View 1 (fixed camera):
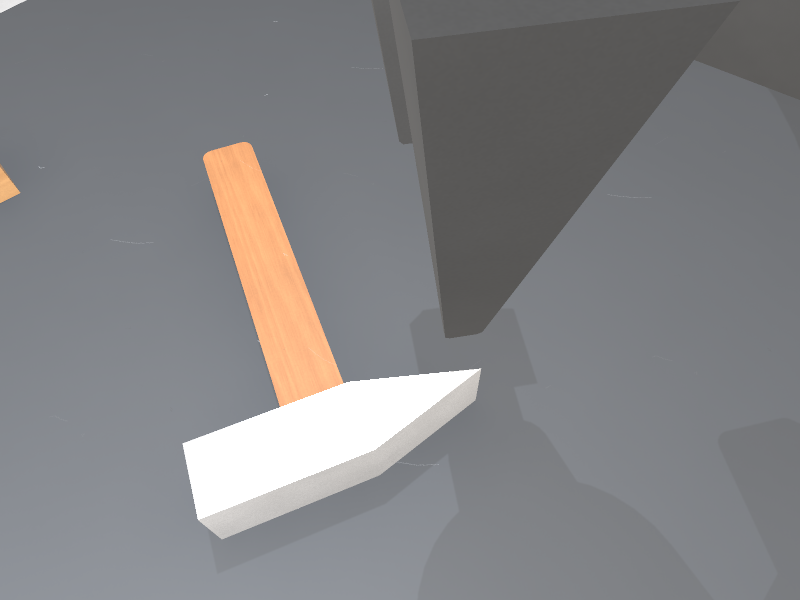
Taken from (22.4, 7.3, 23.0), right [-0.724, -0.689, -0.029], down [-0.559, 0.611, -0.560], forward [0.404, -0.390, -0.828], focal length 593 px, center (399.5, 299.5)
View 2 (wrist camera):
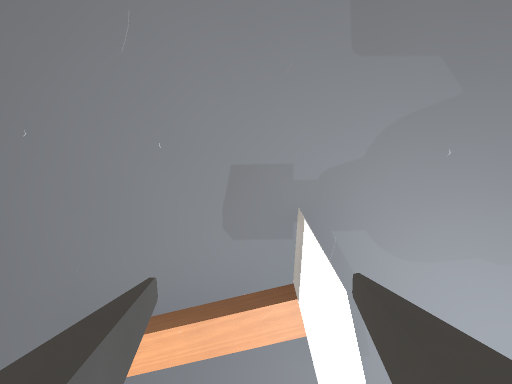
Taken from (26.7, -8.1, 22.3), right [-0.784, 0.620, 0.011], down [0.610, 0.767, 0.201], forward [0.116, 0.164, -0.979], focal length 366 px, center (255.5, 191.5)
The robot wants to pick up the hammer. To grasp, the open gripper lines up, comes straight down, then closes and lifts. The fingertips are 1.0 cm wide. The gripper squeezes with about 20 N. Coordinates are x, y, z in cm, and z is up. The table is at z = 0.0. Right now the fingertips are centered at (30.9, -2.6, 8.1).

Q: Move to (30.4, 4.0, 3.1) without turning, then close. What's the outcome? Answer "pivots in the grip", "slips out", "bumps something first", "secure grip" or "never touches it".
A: never touches it

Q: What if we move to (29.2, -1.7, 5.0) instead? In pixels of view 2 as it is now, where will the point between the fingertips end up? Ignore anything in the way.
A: (291, 252)

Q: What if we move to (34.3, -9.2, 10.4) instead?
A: (56, 234)

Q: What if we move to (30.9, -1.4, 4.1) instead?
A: (268, 268)

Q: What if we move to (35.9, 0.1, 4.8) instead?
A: (212, 349)

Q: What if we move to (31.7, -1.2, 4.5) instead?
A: (258, 283)

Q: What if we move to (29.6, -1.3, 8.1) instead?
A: (298, 289)

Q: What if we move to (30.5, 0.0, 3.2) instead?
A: (288, 275)
